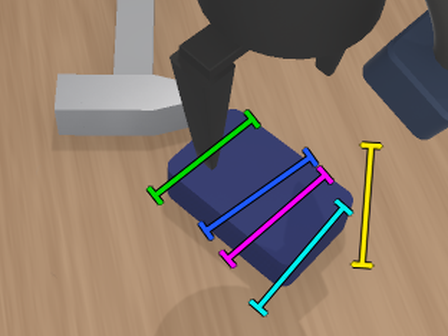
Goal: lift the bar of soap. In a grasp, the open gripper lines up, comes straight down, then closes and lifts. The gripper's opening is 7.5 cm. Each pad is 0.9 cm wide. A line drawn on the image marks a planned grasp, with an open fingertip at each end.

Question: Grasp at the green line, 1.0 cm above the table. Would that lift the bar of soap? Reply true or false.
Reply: true
